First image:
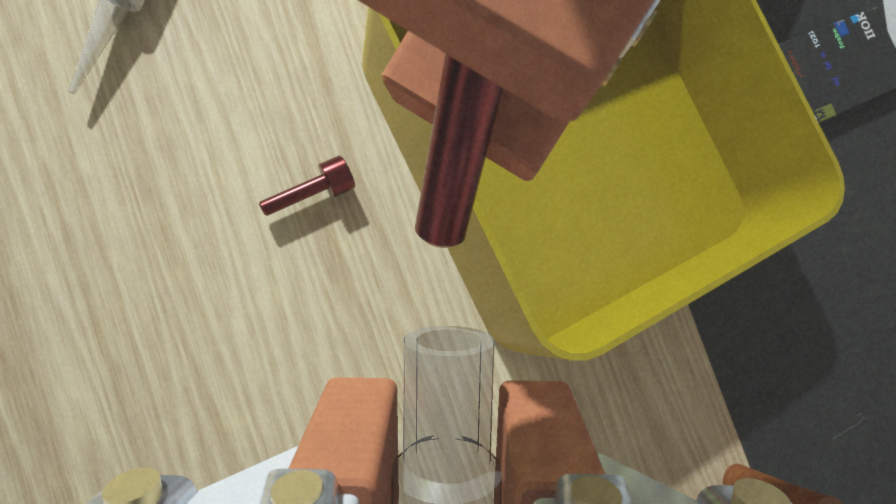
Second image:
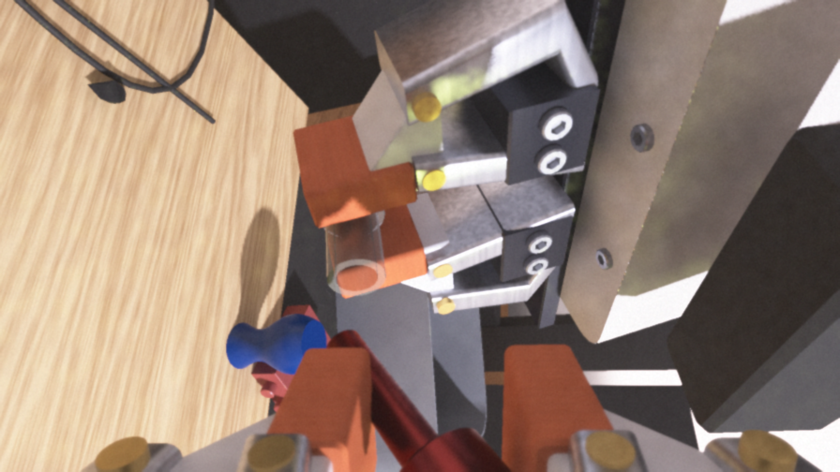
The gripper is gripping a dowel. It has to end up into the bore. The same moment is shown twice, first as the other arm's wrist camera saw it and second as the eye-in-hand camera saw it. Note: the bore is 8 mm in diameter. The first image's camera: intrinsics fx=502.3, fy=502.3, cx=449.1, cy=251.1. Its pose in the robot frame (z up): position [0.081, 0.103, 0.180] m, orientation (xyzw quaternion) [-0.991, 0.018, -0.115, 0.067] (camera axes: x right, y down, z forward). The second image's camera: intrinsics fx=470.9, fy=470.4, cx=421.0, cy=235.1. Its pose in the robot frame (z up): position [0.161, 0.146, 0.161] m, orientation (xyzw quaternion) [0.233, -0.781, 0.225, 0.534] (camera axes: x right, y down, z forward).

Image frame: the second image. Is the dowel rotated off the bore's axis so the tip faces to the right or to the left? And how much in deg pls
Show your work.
Tip at (341, 342)
20 mm back along its center line: (401, 425)
If it were straight, that would be at (346, 462)
The difference has a component of 56.8 px to the right
At about 6.94 px/mm, that's 56.8 / 6.94 = 8.2 mm
Its tail end leans asin(8.2 / 20) = 24° that way, so its tip points to the left
So: 24° left
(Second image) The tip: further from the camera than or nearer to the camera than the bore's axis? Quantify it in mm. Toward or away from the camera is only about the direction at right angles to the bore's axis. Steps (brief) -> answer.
The second image: tip at (341, 342), bore at (356, 278)
The first image: tip at (439, 236), bore at (449, 339)
Let g be the gap along the axis, d the offset away from the second image's camera, and s the offset to the right in the second image
s ≈ -3.6 mm
In the second image it looks 10.9 mm out along the axis: 0.79 g + 0.62 d + 0.02 s = 10.9
In the first image it looks -1.5 mm across the axis (right is positive): -0.99 d - 0.17 s = -1.5
Solving: g = 12.2 mm, d = 2.1 mm
So: 2.1 mm further
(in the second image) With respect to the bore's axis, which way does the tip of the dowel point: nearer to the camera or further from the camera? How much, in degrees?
16° further
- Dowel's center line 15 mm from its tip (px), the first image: (463, 124)
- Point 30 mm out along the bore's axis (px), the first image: (453, 85)
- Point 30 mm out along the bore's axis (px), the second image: (369, 438)
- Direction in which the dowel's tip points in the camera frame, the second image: [-0.56, -0.44, 0.70]
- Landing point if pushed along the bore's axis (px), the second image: (338, 286)
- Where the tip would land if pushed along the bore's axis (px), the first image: (438, 329)
